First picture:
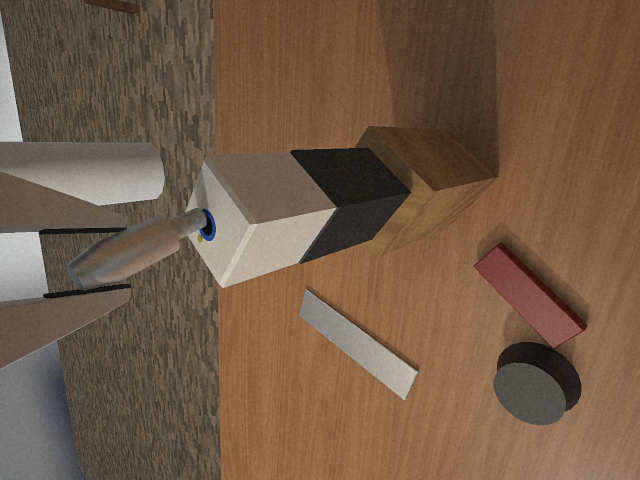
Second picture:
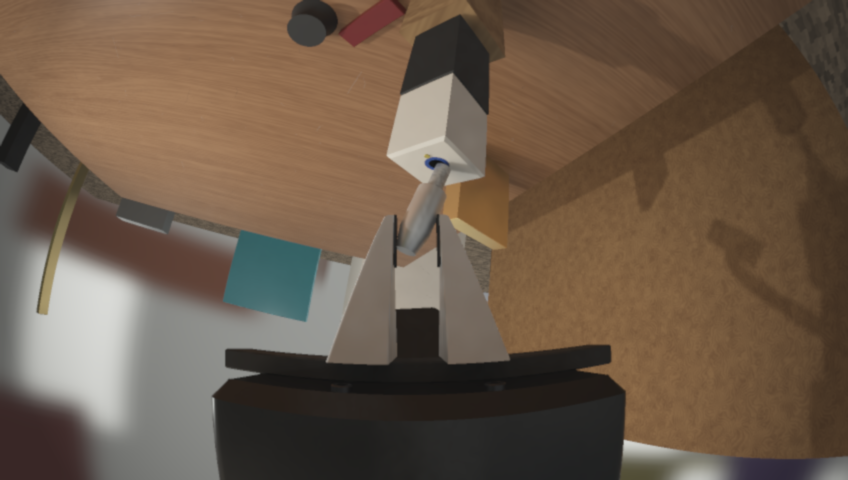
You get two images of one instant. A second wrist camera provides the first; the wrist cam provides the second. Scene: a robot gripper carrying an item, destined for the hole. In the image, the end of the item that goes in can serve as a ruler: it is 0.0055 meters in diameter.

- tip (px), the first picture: (202, 216)
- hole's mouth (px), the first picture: (206, 225)
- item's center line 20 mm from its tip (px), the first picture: (133, 249)
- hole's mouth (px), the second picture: (436, 164)
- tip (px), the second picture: (444, 166)
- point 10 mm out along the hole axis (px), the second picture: (433, 189)
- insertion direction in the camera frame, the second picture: [0.13, -0.94, 0.31]
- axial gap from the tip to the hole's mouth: 0.6 mm
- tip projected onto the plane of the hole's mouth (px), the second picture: (444, 165)
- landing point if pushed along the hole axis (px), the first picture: (204, 215)
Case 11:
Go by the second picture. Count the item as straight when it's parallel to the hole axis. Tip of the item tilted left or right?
Right
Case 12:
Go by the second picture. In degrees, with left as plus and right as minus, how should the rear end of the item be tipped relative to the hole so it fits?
-15°
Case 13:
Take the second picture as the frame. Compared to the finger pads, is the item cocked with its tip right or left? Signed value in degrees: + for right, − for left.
23
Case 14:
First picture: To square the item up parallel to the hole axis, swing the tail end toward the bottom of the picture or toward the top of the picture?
up
